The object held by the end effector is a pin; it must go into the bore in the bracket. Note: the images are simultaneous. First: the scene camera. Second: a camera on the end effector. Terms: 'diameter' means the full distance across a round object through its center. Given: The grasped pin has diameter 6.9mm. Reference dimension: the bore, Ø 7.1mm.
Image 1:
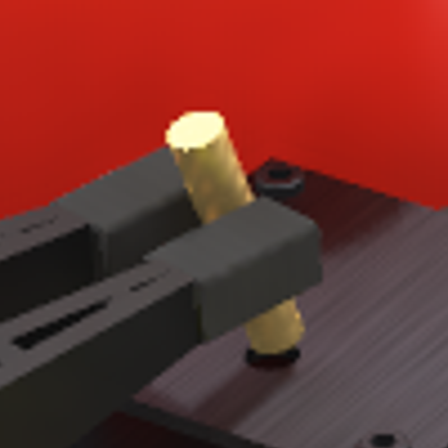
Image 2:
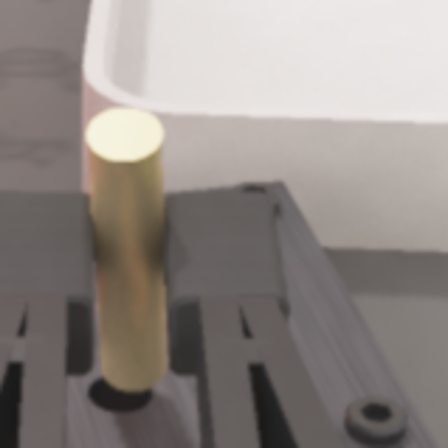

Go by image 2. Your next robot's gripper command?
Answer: Swing the pin's back end 2 deg right and 15 deg away from the camera, pivoting on its tip. Move the pin 1.4 mm left. Then push it straight in.
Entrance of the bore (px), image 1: [271, 355]
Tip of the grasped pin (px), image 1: [277, 334]
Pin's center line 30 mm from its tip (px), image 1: [205, 157]
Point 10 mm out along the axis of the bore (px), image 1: [266, 289]
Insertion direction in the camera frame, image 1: [-0.04, 0.83, 0.55]
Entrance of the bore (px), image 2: [120, 393]
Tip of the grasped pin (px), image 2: [133, 365]
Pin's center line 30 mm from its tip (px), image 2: [126, 167]
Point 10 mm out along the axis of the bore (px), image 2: [121, 316]
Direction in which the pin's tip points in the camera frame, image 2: [0.04, 0.68, 0.73]
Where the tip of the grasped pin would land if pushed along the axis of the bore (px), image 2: [133, 393]
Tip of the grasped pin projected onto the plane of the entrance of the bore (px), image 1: [279, 359]
